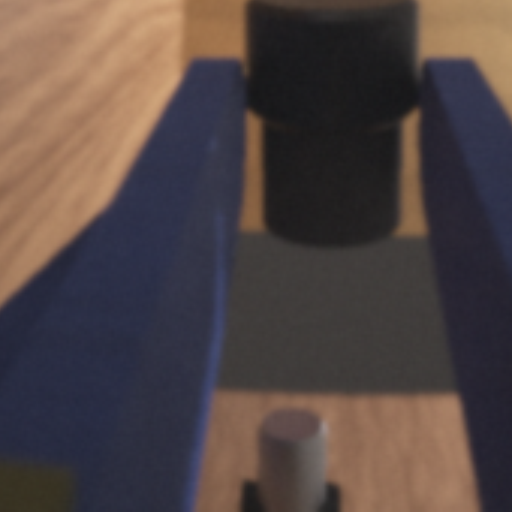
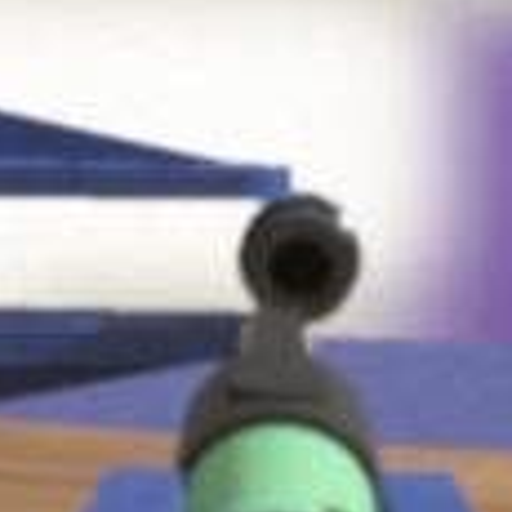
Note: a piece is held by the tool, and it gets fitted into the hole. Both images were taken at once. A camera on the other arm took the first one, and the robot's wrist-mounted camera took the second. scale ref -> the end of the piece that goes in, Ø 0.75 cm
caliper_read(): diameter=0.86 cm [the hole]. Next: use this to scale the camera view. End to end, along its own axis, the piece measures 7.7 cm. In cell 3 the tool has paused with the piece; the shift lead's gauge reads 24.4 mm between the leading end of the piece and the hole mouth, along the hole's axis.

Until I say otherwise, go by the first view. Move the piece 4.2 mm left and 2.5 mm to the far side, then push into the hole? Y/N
No. That move goes the wrong way. Move the piece 4.2 mm right and 2.5 mm to the far side. Then slide it straight in.
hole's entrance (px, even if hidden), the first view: (332, 219)
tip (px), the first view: (292, 423)
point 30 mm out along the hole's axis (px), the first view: (331, 449)
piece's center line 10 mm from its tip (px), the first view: (291, 489)
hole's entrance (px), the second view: (299, 271)
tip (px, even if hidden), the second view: (275, 339)
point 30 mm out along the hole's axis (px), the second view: (299, 311)
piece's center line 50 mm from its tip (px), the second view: (276, 479)
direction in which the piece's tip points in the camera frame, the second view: [0.02, -0.02, 1.00]
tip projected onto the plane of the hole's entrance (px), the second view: (278, 303)
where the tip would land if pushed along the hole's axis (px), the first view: (290, 229)

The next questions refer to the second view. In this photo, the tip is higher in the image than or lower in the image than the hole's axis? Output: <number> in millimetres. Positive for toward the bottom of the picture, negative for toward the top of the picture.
4.1

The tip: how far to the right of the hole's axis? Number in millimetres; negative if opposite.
-2.6
